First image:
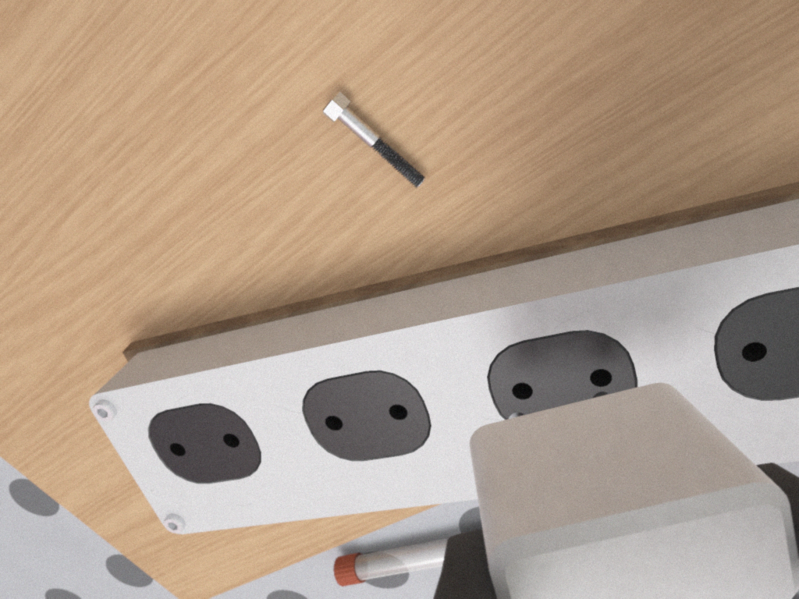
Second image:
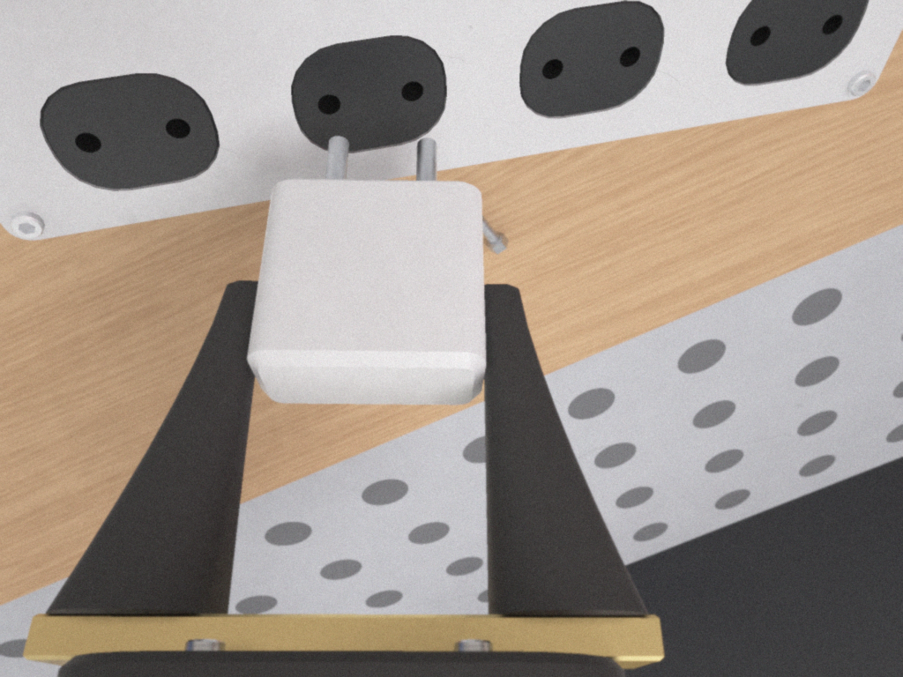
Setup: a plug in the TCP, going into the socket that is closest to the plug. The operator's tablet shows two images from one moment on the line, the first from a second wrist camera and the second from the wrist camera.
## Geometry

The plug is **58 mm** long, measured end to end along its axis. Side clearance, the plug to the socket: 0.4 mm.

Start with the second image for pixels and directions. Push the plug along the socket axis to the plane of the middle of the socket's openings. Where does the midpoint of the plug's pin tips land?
[373, 106]

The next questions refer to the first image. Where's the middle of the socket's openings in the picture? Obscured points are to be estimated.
[560, 384]

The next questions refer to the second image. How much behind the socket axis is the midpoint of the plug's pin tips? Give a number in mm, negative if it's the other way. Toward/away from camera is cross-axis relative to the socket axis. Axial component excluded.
2.4

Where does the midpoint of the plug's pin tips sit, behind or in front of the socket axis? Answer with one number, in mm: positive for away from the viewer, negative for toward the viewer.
2.4

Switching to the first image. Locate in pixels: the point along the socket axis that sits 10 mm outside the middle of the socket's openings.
[562, 409]

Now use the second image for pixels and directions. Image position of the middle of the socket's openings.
[371, 98]

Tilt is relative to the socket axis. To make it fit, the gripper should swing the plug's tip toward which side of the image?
Left

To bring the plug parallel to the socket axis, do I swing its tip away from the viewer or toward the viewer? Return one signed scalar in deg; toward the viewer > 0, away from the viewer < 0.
-8

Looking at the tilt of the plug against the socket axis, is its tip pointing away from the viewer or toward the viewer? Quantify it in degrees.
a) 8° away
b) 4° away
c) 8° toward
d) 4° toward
c

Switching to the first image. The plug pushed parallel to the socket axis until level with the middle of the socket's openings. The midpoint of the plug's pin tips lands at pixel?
[557, 376]

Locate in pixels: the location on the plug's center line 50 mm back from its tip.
[630, 546]

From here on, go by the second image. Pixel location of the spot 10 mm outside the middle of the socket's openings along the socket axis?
[378, 123]

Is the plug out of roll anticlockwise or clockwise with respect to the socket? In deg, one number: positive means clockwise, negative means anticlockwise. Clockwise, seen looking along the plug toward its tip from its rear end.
2

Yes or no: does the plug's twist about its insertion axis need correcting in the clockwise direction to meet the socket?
No

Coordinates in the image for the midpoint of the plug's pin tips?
[383, 142]

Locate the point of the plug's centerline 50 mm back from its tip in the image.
[371, 346]

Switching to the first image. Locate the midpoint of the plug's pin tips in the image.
[559, 410]

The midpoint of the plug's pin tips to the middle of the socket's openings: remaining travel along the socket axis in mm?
13.5 mm

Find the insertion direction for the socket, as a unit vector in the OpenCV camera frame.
[0.19, -0.45, 0.87]

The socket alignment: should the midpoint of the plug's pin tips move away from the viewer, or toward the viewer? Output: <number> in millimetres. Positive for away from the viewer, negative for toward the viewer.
2.3

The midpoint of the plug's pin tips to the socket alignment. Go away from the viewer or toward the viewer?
away

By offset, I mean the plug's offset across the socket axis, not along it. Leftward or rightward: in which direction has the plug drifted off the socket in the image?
Leftward
